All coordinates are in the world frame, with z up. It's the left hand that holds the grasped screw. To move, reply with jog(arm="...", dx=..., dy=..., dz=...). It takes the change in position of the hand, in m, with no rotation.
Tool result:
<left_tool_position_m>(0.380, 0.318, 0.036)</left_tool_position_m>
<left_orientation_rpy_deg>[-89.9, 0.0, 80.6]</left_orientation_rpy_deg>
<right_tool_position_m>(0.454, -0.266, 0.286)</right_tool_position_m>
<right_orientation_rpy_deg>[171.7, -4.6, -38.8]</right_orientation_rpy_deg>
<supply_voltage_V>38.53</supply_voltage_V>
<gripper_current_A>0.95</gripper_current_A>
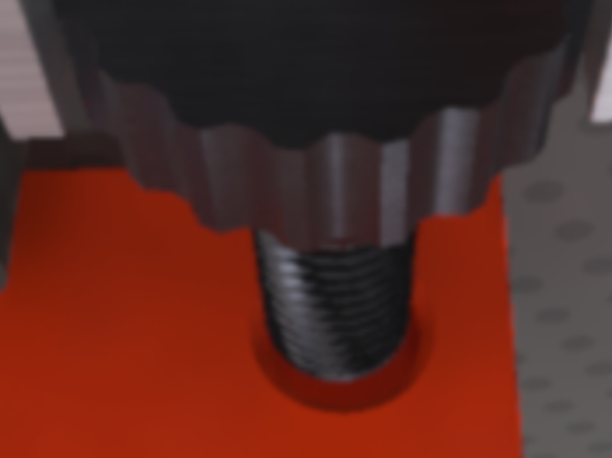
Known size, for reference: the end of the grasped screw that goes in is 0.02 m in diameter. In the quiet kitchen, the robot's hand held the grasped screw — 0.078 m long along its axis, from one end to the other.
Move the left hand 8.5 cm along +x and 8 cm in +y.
jog(arm="left", dx=0.085, dy=0.080, dz=0.000)
